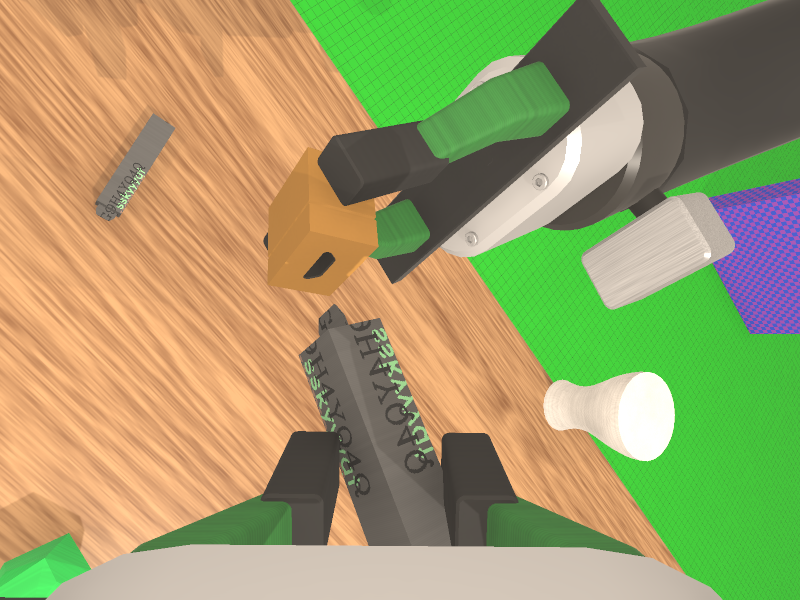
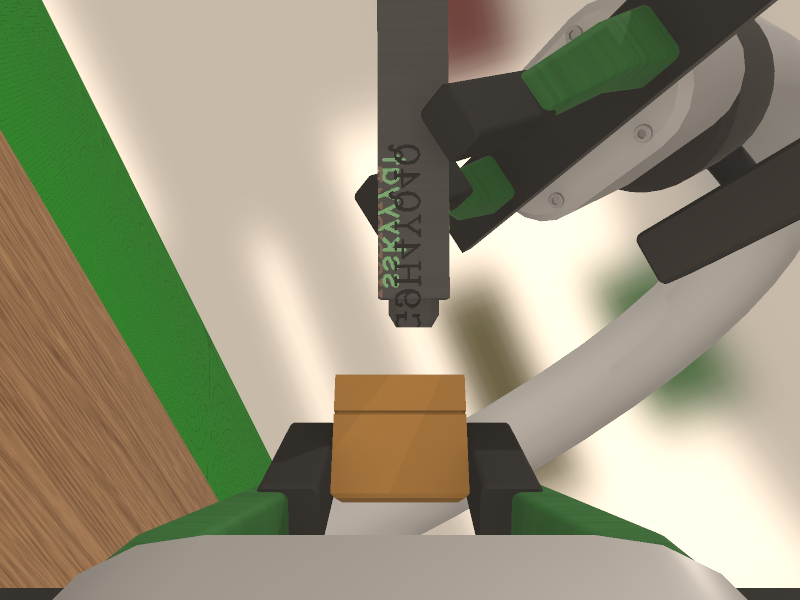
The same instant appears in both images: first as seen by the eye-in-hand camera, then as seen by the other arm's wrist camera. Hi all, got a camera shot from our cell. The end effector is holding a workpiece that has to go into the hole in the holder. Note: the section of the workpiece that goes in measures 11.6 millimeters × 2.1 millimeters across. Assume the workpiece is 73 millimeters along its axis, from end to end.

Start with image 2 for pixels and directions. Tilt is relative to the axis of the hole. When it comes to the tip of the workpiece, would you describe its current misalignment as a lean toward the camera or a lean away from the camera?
Away
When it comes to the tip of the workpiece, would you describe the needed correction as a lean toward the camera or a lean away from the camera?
Toward
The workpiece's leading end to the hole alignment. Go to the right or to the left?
left
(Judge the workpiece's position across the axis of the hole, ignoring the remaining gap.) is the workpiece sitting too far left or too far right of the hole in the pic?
too far right
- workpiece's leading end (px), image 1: (328, 310)
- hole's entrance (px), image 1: (320, 266)
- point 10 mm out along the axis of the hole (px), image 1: (322, 304)
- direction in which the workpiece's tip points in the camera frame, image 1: [-0.38, -0.89, 0.24]
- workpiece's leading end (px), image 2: (413, 327)
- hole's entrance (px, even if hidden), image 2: (400, 384)
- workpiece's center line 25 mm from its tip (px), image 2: (413, 217)
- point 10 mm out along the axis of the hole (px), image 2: (400, 340)
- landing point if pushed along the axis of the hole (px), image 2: (414, 384)
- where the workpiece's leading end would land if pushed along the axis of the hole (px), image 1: (326, 260)
